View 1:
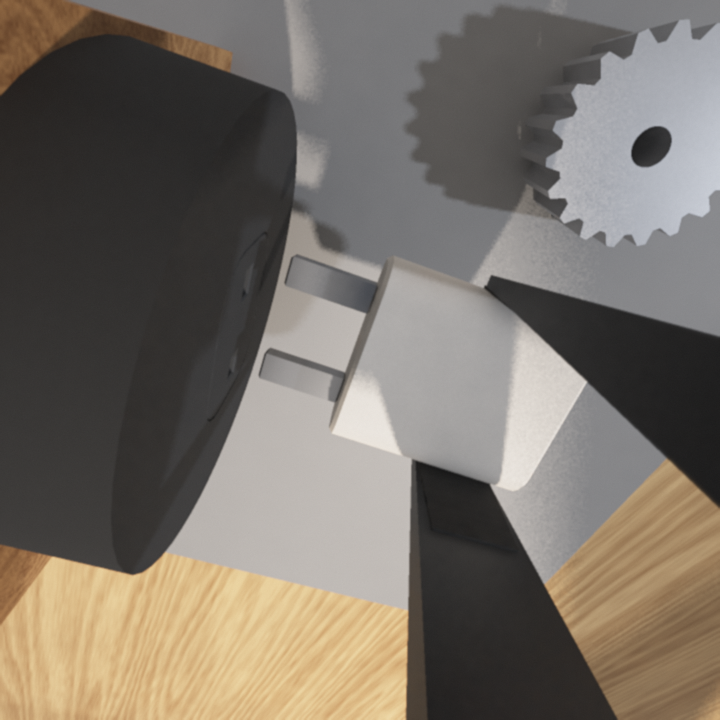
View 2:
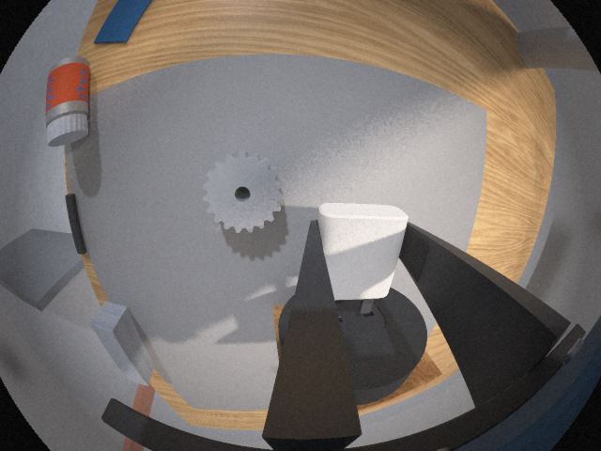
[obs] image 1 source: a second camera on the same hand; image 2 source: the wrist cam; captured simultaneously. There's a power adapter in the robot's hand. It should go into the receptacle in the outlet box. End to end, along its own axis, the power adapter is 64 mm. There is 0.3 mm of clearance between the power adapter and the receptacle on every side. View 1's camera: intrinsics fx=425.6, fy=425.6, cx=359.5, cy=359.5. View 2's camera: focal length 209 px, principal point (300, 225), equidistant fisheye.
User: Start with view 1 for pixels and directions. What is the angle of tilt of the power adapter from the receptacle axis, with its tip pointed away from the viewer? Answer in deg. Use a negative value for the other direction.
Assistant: 1

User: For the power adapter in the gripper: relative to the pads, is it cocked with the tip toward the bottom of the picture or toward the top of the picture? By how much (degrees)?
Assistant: up, 1°

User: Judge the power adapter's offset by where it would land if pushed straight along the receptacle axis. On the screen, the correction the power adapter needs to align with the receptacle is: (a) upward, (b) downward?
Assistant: (b) downward

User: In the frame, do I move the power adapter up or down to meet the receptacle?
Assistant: down

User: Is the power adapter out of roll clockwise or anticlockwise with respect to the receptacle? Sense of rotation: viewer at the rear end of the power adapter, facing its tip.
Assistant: clockwise

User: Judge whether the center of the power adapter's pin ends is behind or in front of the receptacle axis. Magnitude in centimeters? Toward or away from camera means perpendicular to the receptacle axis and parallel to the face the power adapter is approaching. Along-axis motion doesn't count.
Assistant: in front, 0.45 cm

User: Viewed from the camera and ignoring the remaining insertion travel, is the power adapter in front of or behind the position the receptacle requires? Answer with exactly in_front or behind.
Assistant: in_front

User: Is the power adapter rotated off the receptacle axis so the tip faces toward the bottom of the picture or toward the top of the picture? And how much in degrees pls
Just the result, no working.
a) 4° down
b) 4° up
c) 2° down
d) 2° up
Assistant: d

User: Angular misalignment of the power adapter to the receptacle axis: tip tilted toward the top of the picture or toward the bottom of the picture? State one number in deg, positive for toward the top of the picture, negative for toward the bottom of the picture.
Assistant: 2
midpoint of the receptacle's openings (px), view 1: (239, 326)
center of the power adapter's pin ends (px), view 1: (275, 317)
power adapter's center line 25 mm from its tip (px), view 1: (383, 354)
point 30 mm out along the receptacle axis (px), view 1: (365, 364)
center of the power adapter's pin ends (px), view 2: (346, 312)
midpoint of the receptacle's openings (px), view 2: (352, 317)
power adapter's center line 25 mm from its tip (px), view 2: (353, 280)
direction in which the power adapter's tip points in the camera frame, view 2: [-0.02, 0.92, 0.39]
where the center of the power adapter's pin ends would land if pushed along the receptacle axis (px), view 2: (344, 320)
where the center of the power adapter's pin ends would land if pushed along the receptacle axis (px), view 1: (241, 307)

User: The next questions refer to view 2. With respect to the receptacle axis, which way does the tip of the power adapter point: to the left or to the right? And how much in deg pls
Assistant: left, 2°

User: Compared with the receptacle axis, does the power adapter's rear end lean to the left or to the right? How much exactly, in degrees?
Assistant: right, 2°
